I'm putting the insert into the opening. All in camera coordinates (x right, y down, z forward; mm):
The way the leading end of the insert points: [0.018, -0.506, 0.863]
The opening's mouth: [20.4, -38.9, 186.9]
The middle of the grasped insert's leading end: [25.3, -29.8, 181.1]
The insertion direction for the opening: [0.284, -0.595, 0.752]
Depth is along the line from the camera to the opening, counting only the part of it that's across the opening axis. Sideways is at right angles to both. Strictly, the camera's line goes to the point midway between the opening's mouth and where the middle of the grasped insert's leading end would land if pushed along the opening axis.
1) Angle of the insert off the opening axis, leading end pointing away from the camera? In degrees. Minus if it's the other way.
+12

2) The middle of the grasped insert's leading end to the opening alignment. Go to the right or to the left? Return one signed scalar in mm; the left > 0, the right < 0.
+8.3

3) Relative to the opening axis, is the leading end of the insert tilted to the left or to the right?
Left

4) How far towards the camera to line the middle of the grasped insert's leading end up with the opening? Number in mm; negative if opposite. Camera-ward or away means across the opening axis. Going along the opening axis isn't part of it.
+1.4
